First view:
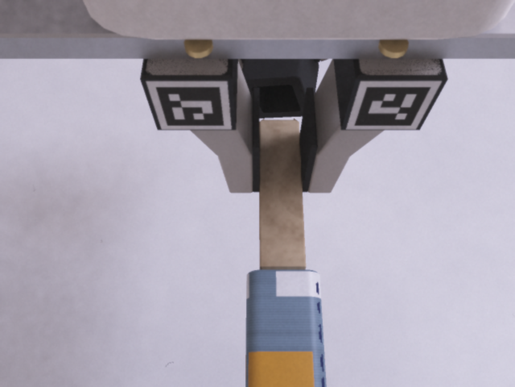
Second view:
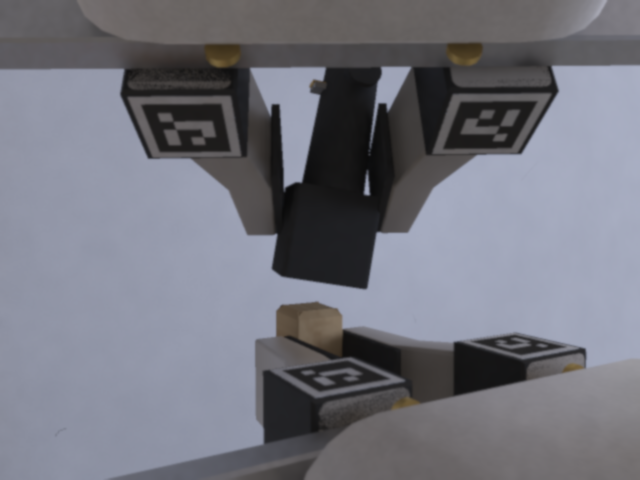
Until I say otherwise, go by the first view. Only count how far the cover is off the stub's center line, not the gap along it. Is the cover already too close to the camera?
Yes
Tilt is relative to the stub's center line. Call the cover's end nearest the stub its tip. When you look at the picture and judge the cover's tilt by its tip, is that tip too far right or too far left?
The tip is too far left.
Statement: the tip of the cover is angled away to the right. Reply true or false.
false
